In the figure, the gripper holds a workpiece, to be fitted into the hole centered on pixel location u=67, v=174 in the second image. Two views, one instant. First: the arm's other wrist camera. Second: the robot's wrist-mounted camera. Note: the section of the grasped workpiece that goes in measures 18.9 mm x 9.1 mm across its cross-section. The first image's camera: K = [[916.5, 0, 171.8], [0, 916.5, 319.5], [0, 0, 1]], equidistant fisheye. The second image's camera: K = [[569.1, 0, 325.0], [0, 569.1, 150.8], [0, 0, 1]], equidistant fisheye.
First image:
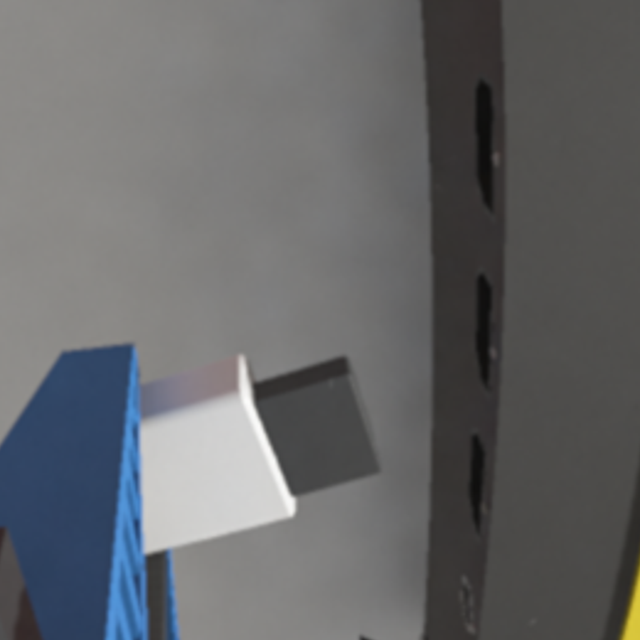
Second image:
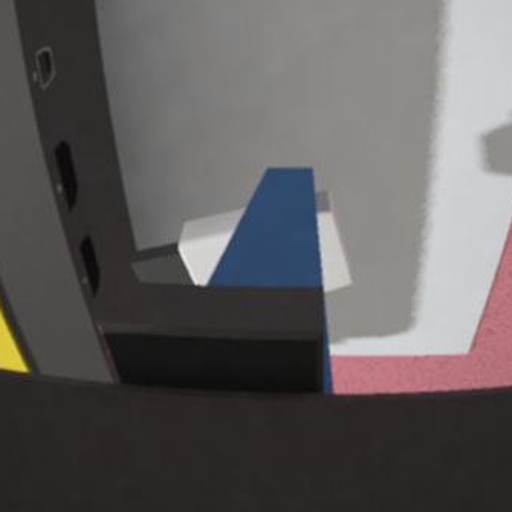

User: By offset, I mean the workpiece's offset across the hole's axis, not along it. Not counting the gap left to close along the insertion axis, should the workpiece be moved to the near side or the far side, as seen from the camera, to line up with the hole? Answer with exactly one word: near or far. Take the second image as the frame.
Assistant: near
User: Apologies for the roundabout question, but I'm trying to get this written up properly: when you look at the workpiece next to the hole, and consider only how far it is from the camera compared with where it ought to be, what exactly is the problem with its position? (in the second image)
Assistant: It's too far from the camera
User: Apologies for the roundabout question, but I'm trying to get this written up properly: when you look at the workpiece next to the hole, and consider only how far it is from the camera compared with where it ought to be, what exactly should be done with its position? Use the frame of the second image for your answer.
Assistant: Move it closer to the camera
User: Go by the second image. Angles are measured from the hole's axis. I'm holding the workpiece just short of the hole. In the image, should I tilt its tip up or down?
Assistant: Up
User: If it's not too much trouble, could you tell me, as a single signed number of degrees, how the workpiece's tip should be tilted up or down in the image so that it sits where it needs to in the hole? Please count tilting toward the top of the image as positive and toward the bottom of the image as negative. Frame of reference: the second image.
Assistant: +12°
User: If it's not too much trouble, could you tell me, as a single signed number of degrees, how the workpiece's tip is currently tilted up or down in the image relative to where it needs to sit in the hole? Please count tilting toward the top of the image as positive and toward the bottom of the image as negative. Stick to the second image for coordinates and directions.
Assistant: -12°
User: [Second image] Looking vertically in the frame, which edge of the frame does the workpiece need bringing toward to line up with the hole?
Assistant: The top edge
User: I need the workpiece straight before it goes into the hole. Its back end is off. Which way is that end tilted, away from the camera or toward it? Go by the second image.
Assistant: Toward the camera.
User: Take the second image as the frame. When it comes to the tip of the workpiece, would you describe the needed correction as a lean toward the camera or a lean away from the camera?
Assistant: Toward
